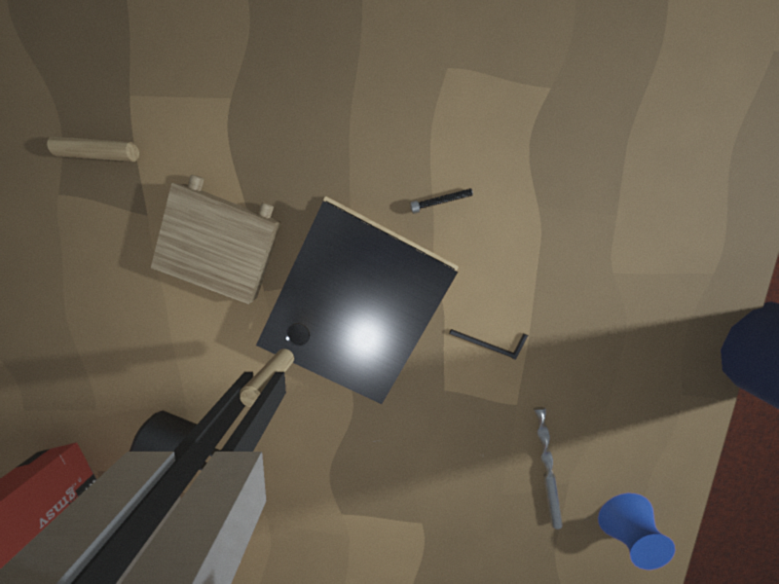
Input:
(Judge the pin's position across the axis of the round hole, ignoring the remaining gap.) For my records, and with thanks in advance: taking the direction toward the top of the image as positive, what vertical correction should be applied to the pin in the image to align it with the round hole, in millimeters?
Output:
+7 mm
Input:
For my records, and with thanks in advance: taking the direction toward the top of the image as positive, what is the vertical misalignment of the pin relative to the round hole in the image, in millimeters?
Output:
-7 mm
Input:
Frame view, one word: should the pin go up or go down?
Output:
up
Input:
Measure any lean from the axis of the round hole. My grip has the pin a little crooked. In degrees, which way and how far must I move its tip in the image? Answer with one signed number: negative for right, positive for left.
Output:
5°
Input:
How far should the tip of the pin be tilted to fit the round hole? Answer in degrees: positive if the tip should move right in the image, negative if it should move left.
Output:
-5°
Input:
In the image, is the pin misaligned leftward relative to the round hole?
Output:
Yes
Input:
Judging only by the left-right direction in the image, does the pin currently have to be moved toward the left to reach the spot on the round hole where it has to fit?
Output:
No
